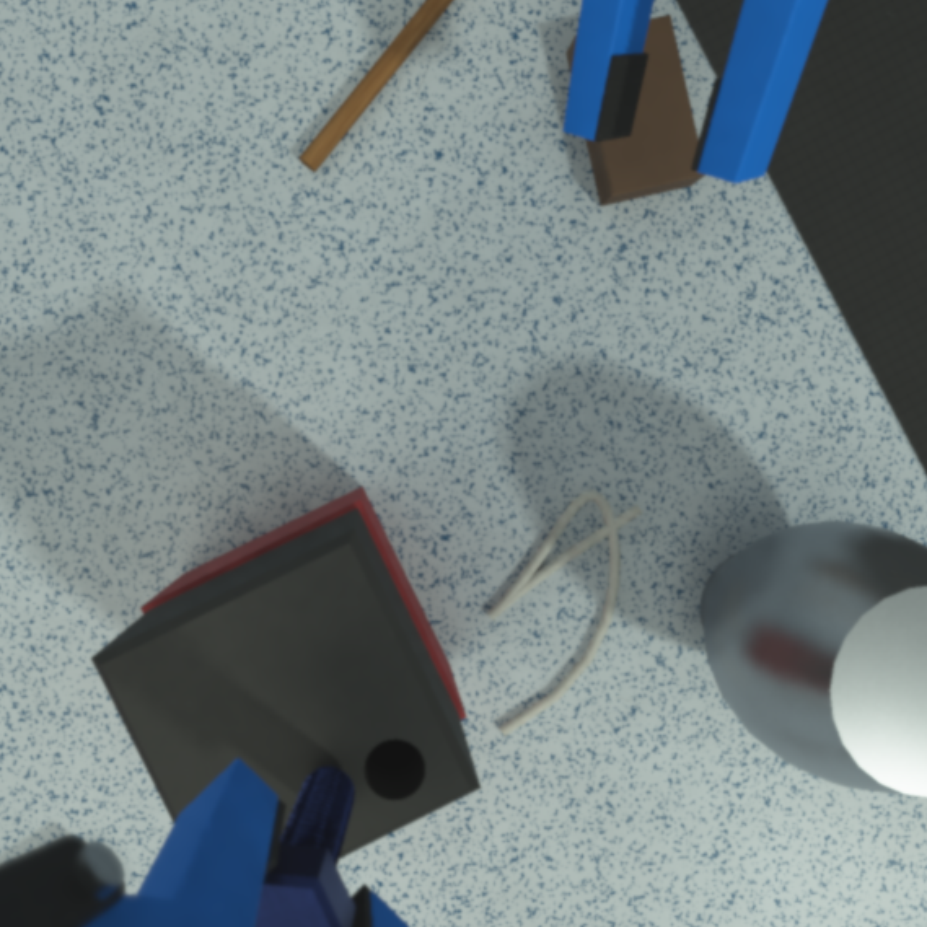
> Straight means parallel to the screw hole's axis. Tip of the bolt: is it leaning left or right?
Right.

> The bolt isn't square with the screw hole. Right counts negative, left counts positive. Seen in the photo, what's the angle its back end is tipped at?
4.9°

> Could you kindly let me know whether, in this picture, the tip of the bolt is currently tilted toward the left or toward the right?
The tip is tilted toward the right.

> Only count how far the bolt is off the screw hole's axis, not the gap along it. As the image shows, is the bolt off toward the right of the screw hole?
No

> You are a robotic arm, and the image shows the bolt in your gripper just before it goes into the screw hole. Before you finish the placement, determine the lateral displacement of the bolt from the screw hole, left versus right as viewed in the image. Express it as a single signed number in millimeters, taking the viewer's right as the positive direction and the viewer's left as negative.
-12.1 mm

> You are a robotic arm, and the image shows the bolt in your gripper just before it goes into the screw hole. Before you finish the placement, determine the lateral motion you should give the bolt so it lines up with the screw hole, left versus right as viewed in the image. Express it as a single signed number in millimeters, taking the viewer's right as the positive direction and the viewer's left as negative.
+12.1 mm

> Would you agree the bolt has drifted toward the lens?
No
